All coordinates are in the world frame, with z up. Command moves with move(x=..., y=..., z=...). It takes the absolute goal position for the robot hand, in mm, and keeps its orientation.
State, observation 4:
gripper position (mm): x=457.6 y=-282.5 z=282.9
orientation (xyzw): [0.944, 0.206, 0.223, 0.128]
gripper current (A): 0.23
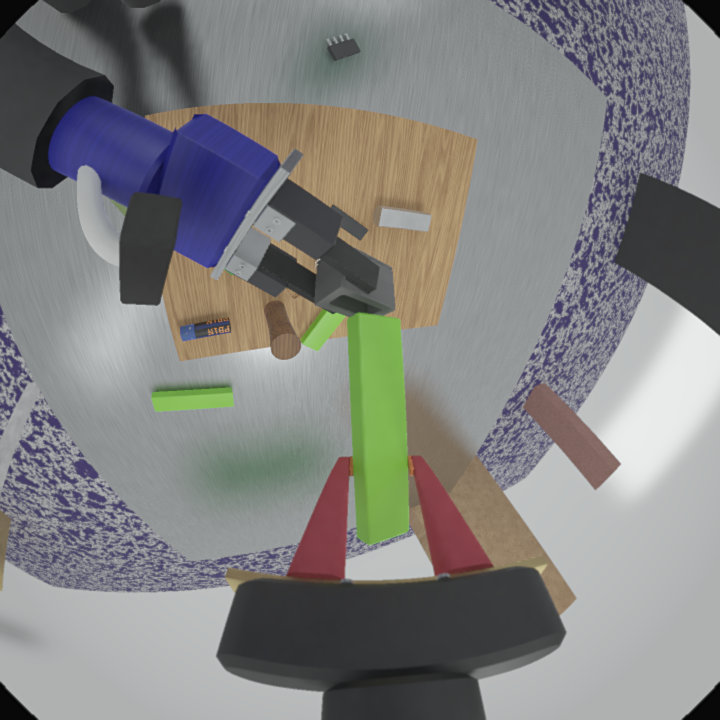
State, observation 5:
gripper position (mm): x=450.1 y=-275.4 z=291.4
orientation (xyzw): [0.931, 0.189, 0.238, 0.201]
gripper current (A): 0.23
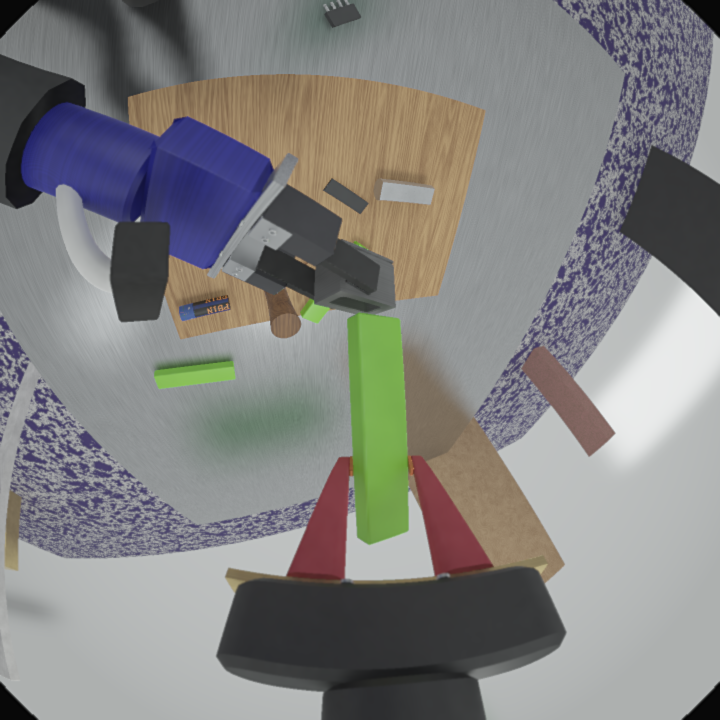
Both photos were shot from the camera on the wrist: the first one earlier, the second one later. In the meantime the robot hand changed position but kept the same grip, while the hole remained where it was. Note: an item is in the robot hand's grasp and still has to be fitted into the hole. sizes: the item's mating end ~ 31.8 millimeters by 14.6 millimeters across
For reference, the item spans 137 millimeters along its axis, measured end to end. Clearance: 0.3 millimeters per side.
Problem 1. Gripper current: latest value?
0.23 A
